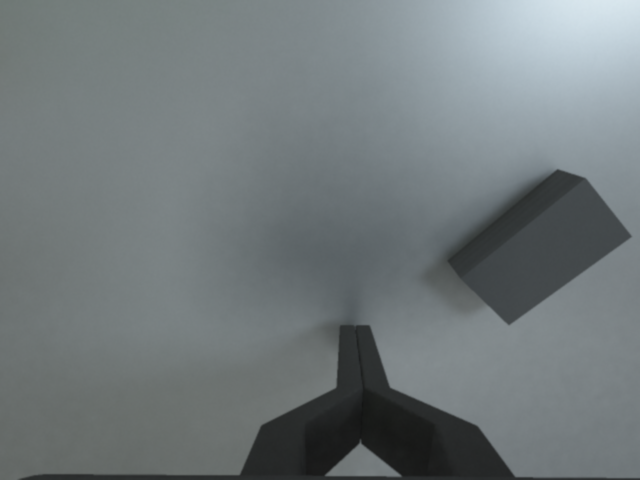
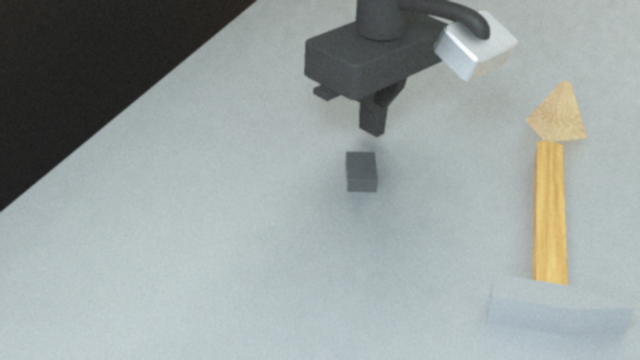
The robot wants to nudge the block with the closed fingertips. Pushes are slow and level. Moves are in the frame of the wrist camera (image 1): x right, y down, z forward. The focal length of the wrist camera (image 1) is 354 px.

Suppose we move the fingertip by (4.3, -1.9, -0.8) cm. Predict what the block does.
It slides, and turns counterclockwise by about 10° (seen from above).

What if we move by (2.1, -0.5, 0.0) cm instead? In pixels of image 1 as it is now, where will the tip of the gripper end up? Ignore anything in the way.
(417, 335)

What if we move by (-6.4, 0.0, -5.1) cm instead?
(45, 435)
